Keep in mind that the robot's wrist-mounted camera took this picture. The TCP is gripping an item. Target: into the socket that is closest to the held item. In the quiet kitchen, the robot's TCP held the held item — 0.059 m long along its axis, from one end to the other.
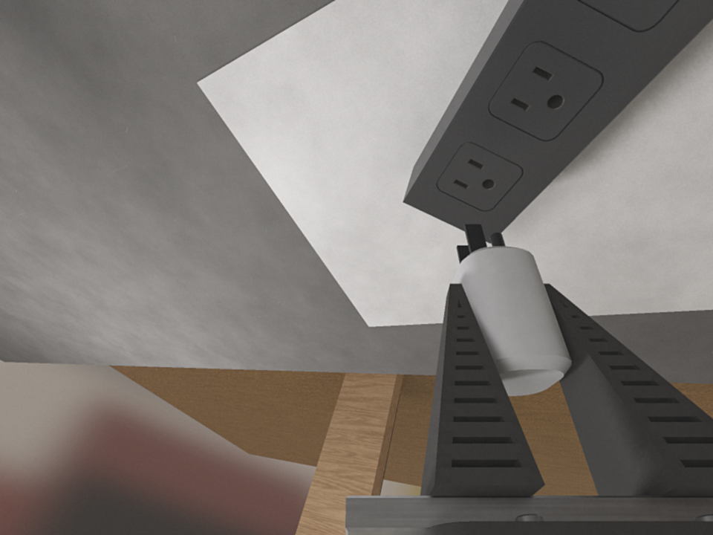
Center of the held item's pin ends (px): (480, 235)
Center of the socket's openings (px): (477, 179)
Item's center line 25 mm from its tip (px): (495, 289)
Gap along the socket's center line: 43.6 mm
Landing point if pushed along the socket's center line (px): (484, 175)

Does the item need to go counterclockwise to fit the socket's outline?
No

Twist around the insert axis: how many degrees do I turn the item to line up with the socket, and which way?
18.7°, clockwise

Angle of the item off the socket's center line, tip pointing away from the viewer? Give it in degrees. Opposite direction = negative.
-9.4

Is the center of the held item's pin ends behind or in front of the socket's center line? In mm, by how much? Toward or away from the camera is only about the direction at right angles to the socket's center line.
In front, 2.3 mm

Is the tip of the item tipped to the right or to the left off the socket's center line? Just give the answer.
Left

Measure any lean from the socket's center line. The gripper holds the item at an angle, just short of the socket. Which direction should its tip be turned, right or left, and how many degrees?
Right, 13.8 degrees
